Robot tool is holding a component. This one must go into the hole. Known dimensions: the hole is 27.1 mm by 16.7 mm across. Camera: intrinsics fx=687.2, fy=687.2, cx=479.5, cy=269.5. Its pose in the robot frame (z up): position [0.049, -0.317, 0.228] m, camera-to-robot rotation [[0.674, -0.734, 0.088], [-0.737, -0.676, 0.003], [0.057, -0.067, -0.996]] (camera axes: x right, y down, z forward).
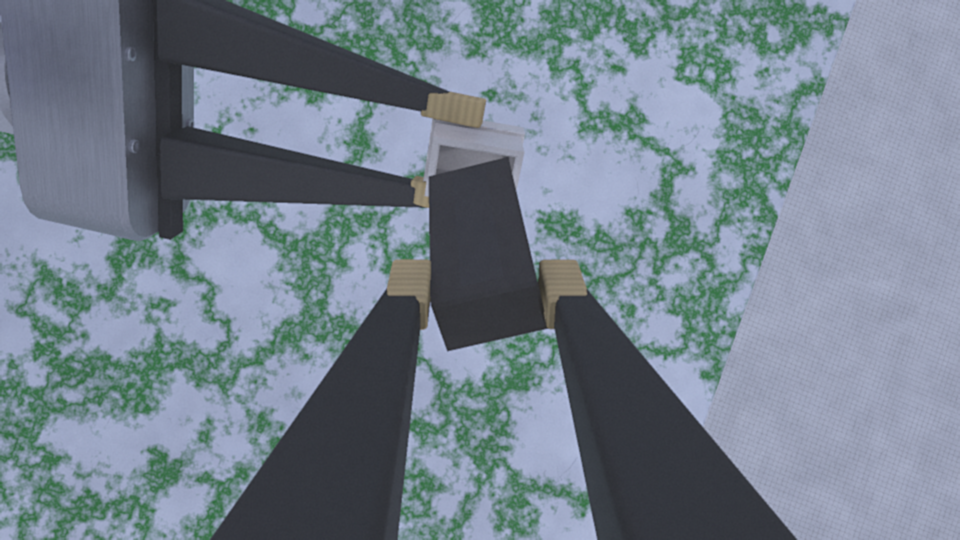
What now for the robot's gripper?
Swing the component's back end 3° left and 10° to the near side, pivoting on its tip. Roll it 24° clockwise, as seen from its back end. Move the component 4.6 mm to the far side. Then slide it straight in.
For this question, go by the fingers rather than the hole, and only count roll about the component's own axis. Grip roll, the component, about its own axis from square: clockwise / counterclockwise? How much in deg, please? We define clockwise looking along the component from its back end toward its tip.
14° counterclockwise
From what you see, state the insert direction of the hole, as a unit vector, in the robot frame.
[0.38, 0.30, -0.87]
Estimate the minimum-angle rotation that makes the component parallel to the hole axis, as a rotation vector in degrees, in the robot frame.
[-8, 5, -2]
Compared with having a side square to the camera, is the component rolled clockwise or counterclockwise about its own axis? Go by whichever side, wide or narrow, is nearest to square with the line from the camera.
Counterclockwise
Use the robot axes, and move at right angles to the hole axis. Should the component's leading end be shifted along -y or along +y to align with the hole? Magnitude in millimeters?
3.0 mm -y
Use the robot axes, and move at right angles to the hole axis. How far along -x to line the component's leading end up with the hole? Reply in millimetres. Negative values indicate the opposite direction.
2.7
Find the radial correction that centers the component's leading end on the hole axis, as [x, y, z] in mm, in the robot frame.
[-2.7, -3.0, -2.2]
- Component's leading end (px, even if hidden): (473,186)
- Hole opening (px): (473,174)
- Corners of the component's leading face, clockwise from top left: (431,176), (506,158), (514,195), (442,212)
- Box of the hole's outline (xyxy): [433, 145, 515, 201]
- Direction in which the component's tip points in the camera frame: [-0.07, -0.57, 0.82]
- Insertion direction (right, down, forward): [-0.02, -0.43, 0.90]
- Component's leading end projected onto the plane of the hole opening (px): (473,161)
